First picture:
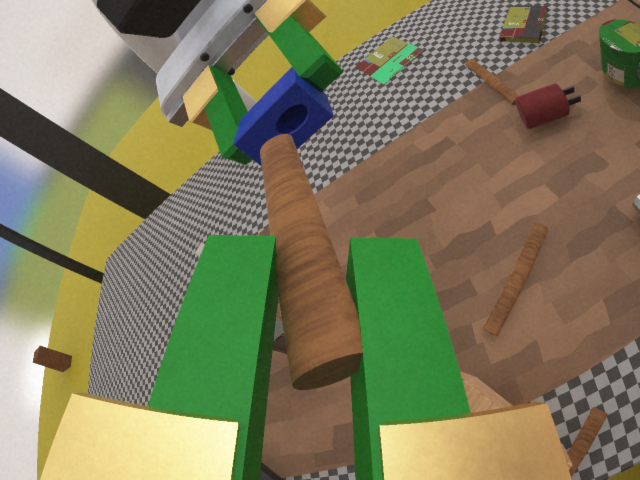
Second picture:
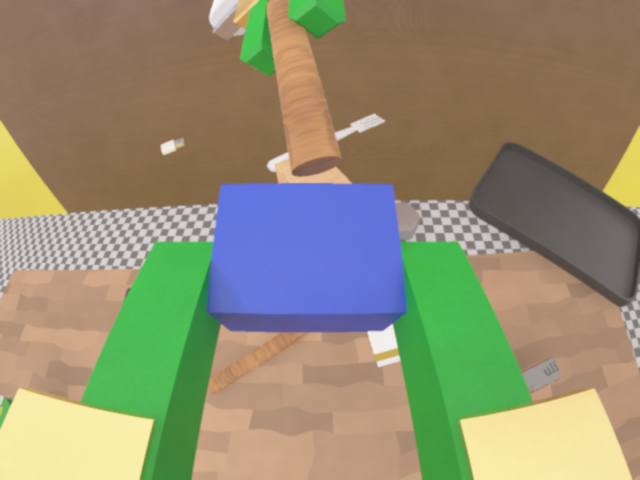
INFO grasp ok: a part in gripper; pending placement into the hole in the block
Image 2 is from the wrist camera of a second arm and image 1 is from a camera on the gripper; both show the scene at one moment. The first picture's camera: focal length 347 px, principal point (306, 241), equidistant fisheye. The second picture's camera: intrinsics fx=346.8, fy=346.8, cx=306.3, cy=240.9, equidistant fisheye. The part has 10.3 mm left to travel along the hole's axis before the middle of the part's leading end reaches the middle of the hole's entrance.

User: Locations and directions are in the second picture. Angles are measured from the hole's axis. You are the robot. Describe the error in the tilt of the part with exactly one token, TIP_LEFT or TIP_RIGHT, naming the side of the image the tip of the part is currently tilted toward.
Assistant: TIP_RIGHT
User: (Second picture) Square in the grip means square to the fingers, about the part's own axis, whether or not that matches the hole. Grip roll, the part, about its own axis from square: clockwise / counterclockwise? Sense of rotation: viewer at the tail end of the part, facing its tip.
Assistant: counterclockwise
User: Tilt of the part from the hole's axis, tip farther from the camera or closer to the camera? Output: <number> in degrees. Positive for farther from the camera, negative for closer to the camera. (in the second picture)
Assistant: -1
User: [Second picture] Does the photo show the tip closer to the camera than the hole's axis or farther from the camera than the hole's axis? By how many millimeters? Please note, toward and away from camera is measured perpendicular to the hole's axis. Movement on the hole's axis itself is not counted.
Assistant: closer, 0.6 mm
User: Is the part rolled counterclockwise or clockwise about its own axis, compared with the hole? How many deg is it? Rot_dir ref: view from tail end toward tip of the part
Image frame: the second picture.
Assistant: clockwise, 18 deg
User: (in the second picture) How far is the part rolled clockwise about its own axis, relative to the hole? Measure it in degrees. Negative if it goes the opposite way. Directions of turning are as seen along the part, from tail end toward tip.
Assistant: 18
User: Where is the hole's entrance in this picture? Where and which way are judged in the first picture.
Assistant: (292, 120)
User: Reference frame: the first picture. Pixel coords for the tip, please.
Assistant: (276, 145)
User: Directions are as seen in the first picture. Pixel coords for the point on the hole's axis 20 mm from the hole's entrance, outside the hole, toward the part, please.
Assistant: (292, 143)
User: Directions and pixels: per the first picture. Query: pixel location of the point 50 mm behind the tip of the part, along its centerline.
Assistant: (295, 226)
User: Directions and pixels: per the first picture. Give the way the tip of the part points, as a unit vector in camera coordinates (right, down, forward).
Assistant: [-0.16, -0.58, 0.80]
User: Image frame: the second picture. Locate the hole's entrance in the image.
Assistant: (282, 206)
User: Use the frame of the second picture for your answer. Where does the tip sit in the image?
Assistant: (316, 166)
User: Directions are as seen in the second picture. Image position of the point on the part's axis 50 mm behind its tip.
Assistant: (290, 47)
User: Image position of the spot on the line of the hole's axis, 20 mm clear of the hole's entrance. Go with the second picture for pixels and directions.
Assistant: (285, 136)
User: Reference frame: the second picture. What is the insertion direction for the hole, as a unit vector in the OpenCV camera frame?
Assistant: [0.00, 0.91, -0.41]
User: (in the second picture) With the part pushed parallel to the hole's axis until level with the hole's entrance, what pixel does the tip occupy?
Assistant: (317, 205)
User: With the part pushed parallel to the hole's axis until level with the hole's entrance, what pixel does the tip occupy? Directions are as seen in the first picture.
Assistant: (276, 133)
